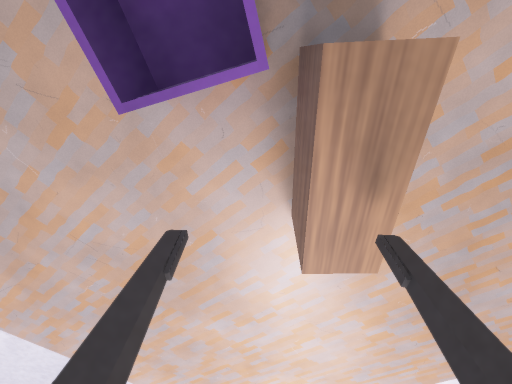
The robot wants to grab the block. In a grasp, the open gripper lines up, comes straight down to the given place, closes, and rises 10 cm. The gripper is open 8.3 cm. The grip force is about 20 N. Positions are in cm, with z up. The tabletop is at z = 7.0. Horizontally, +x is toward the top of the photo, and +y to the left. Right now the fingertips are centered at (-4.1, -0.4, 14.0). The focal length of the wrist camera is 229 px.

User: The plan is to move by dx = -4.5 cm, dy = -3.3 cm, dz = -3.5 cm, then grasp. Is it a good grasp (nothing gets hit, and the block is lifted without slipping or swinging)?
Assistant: No

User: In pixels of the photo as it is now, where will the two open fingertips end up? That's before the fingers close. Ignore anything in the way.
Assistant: (261, 249) and (385, 252)

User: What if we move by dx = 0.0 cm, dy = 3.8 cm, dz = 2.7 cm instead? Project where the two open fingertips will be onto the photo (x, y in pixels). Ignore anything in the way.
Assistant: (58, 283) and (297, 290)
